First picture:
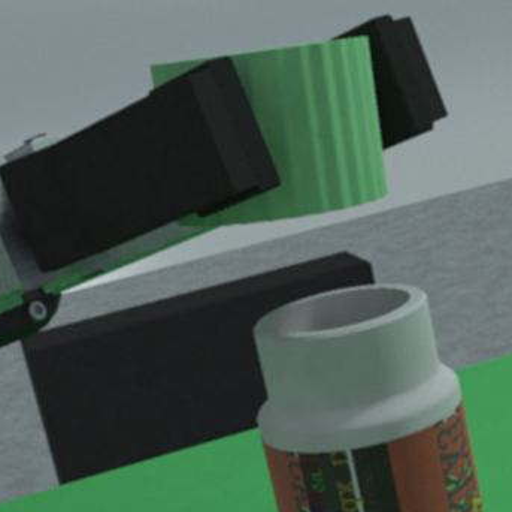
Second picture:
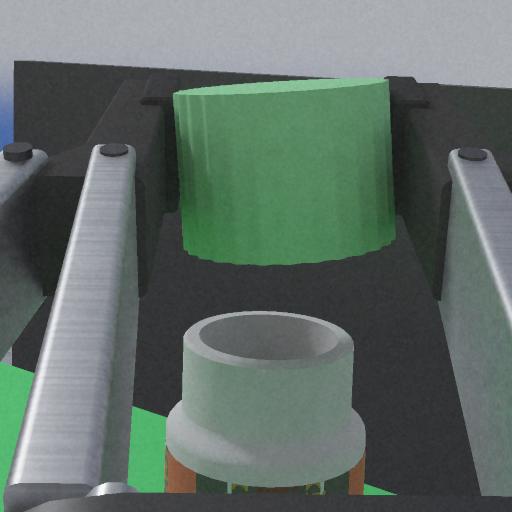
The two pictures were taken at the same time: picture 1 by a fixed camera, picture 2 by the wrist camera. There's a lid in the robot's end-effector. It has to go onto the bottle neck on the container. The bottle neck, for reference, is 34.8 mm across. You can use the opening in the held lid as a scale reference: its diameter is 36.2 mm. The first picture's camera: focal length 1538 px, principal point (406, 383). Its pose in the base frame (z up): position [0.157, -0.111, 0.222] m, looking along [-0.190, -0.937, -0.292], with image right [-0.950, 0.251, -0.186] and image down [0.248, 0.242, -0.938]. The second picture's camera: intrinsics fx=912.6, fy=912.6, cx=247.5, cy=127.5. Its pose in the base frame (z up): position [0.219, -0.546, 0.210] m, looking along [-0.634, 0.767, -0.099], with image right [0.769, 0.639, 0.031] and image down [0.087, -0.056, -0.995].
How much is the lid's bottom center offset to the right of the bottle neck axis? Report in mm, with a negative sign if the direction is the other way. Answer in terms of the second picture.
3.4
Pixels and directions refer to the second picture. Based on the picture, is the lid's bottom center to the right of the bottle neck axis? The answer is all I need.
Yes
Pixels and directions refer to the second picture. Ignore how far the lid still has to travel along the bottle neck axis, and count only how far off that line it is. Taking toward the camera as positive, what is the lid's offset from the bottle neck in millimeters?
6.2 mm
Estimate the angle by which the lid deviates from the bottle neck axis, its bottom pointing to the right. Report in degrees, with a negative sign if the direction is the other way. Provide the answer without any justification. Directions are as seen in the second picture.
5
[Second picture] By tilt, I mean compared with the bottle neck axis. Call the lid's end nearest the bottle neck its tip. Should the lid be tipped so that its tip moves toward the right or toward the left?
Its tip should move toward the left.
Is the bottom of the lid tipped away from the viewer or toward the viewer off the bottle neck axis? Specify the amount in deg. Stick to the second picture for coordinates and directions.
0 deg
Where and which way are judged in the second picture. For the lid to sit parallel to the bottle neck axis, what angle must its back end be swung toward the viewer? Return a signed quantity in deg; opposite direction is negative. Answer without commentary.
0
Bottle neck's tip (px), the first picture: (339, 309)
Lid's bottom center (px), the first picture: (282, 207)
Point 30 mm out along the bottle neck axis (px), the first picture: (308, 159)
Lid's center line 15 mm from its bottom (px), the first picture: (270, 130)
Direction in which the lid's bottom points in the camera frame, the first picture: [0.13, 0.97, 0.23]
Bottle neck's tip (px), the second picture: (268, 335)
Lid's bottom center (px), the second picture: (289, 238)
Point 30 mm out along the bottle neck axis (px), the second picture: (273, 190)
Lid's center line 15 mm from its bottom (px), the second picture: (284, 162)
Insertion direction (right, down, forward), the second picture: [-0.03, 0.99, 0.10]
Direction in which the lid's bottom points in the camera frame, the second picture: [0.06, 0.99, 0.09]
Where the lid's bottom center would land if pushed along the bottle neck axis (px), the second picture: (285, 346)
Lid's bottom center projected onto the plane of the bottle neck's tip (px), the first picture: (305, 314)
